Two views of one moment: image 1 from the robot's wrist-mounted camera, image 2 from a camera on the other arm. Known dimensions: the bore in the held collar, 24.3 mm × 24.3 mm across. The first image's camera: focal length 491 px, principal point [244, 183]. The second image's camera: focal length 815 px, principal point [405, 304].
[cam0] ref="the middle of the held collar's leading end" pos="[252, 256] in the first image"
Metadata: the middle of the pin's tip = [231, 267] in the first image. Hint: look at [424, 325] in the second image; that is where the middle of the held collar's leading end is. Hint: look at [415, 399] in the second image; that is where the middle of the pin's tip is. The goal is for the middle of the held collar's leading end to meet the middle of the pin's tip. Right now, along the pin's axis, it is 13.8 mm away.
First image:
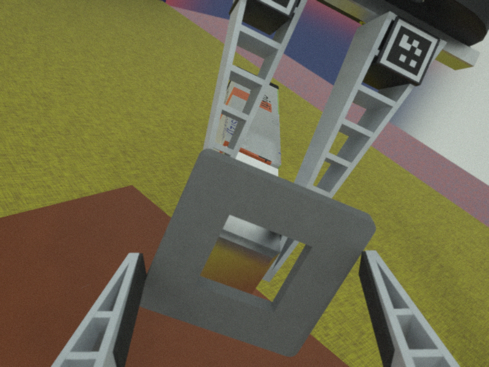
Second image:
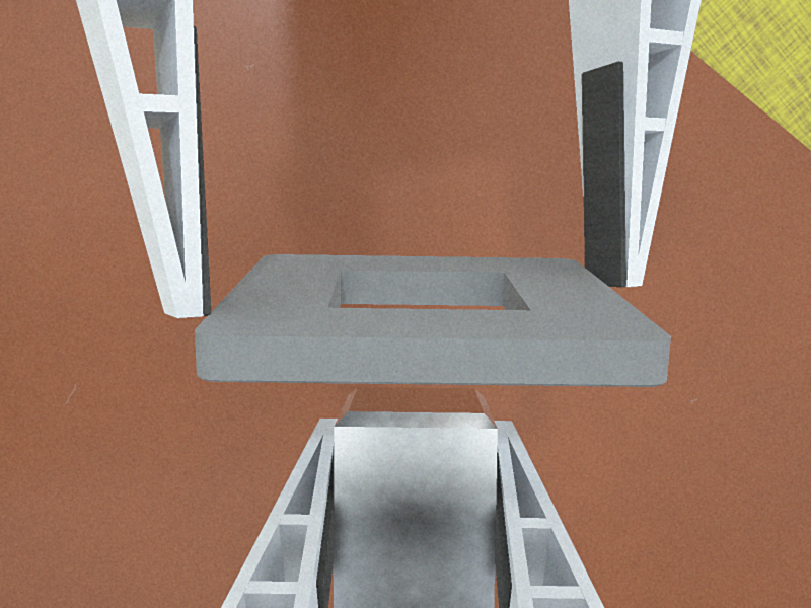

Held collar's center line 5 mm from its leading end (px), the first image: [252, 266]
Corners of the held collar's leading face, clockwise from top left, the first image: [203, 145], [374, 215], [292, 346], [137, 293]
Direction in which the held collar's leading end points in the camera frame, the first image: [-0.01, -0.42, 0.91]
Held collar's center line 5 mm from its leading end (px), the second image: [425, 289]
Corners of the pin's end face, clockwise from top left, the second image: [357, 386], [474, 388], [484, 413], [347, 411]
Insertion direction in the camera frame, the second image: [-0.01, 1.00, 0.08]
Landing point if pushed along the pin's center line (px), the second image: [423, 425]
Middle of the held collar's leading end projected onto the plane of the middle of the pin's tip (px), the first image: [253, 226]

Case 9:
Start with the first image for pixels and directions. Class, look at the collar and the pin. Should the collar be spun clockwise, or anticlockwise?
clockwise

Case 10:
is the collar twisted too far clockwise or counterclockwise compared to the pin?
counterclockwise

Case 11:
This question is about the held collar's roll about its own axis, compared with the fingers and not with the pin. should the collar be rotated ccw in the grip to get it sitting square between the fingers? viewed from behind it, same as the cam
yes

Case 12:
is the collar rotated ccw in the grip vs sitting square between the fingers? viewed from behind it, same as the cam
no

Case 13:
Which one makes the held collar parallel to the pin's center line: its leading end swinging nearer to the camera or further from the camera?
Nearer

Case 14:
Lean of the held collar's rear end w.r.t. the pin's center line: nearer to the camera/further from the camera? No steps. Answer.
Nearer

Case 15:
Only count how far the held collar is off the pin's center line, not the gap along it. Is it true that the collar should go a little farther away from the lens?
Yes

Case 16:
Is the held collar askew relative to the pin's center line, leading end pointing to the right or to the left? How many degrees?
Left, 3°

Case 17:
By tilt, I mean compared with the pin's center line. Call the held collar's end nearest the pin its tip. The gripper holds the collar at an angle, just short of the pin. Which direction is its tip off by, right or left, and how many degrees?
Left, 3 degrees
